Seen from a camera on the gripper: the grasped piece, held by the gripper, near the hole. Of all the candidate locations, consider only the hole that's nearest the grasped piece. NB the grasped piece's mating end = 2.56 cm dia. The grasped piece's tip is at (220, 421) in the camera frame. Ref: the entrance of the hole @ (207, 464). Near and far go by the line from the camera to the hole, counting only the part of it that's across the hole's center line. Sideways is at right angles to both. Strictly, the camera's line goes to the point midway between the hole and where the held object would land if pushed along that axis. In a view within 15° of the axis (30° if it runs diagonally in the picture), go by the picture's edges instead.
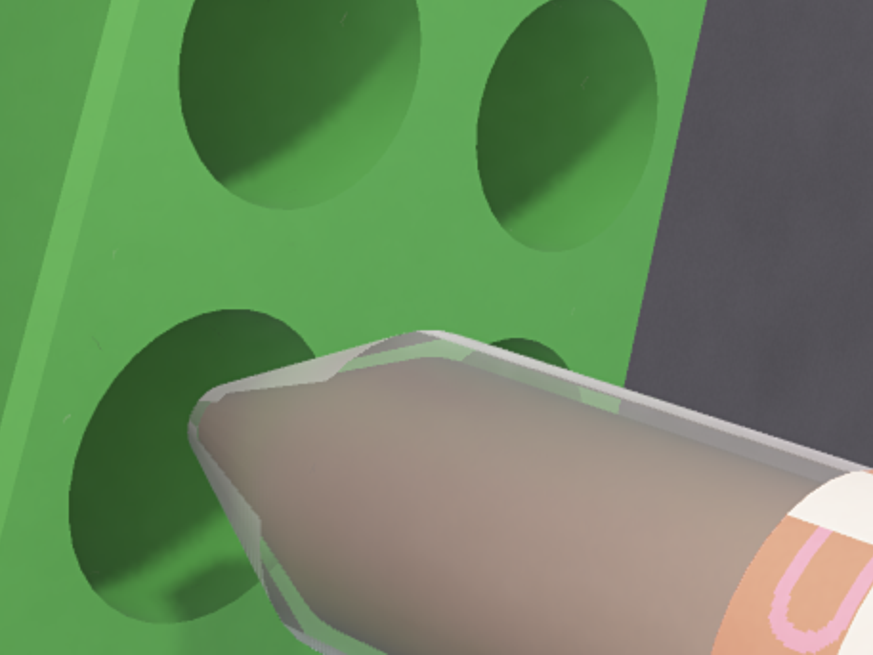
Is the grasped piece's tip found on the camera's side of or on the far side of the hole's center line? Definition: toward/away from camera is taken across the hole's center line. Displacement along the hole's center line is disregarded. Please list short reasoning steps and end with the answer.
Tip at (220, 421), hole at (207, 464)
Gap along the axis ≈ 1.7 mm
Pushed straight in, it lands at (207, 417)
Its miss has a component of 18.9 px towards the camera
Scale that way ≈ 9.03 px/mm
Offset = 18.9 / 9.03 = 2.1 mm
Answer: camera's side
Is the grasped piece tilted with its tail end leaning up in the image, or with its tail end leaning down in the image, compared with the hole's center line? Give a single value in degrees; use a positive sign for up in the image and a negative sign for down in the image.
-2
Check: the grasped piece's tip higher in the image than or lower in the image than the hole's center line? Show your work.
Tip at (220, 421), hole at (207, 464)
Gap along the axis ≈ 1.7 mm
Pushed straight in, it lands at (207, 417)
Its miss has a component of 44.9 px up in the image
Scale that way ≈ 12.43 px/mm
Offset = 44.9 / 12.43 = 3.6 mm
Answer: higher
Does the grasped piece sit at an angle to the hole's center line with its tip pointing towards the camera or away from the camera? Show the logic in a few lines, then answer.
If it were straight, the grasped piece would be seen about 41° from end-on
It's seen about 40° from end-on
Its tail end leans 41 - 40 = 1° towards the camera, so its tip points away from the camera
Answer: away
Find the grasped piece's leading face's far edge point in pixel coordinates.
(248, 431)
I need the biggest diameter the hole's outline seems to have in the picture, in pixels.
333 px
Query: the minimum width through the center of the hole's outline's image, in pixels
237 px
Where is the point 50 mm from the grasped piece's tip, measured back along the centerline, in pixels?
(649, 592)
